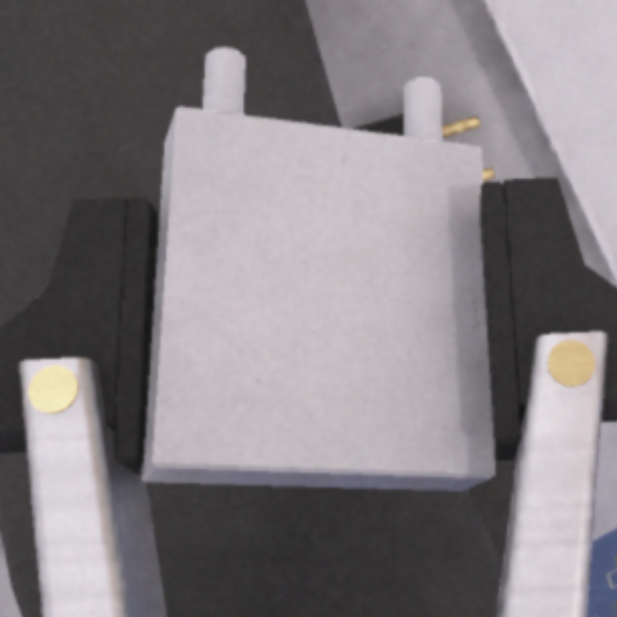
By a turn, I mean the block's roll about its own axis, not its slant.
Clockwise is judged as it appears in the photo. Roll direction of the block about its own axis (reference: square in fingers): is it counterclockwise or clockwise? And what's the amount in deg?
20 degrees clockwise
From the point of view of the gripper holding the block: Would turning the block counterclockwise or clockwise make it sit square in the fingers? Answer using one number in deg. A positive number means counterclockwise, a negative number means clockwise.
20
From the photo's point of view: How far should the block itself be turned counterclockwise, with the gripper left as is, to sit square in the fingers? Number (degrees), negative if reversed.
20
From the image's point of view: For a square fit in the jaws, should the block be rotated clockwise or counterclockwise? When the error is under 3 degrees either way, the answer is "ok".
counterclockwise
